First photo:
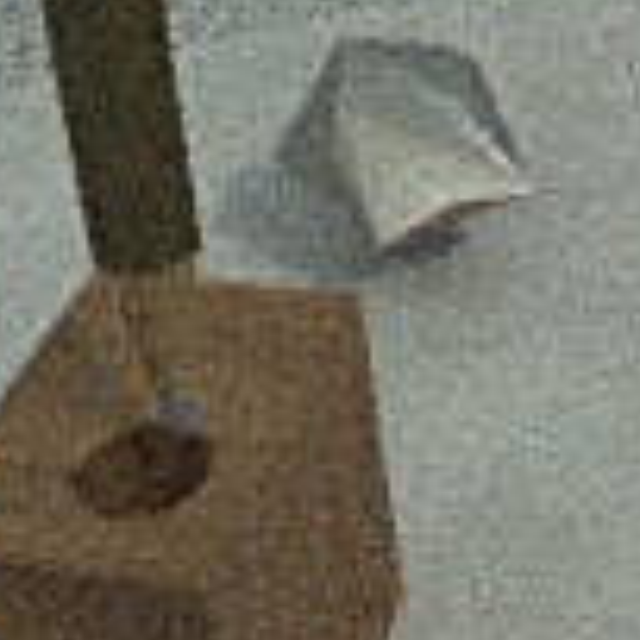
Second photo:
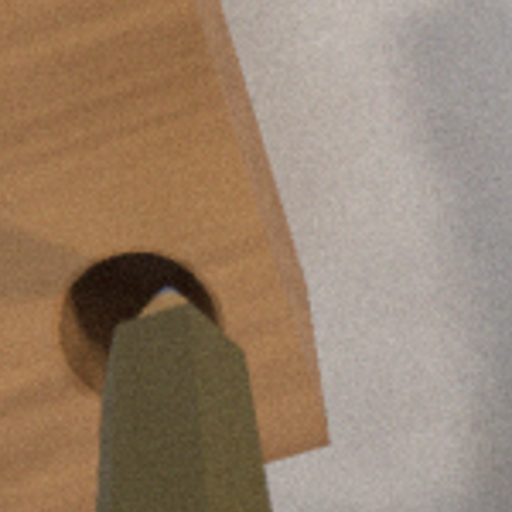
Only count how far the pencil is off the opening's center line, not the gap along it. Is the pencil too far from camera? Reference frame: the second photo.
No

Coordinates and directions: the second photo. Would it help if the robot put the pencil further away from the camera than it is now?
Yes

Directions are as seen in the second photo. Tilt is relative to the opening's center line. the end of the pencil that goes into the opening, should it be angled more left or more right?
right

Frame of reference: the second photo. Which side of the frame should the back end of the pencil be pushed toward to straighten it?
Left

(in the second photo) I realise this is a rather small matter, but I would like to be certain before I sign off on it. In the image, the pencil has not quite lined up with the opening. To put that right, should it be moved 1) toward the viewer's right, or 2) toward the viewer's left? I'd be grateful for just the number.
2

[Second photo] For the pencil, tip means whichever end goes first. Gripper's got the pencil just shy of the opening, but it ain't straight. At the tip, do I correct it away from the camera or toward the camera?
Toward

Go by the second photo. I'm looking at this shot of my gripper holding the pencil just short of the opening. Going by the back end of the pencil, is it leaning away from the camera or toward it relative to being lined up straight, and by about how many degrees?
Toward the camera, 2°
